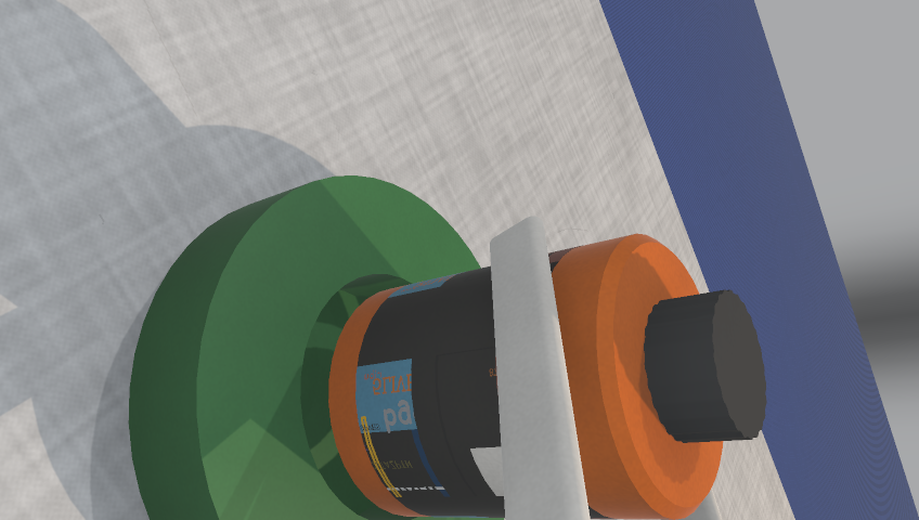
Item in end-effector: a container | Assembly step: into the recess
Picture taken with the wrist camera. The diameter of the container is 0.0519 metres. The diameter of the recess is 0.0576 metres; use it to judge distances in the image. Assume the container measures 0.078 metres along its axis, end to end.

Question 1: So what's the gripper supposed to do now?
It's lined up and straight, so push it straight in.
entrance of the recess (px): (395, 394)
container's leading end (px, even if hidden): (405, 399)
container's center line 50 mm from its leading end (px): (596, 378)
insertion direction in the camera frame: [-0.79, 0.18, 0.59]
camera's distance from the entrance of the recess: 18.5 cm
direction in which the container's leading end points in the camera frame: [-0.79, 0.19, 0.59]
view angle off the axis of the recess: 48 degrees
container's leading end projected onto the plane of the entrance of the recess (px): (397, 400)
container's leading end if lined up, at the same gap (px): (403, 393)
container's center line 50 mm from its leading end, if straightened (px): (597, 379)
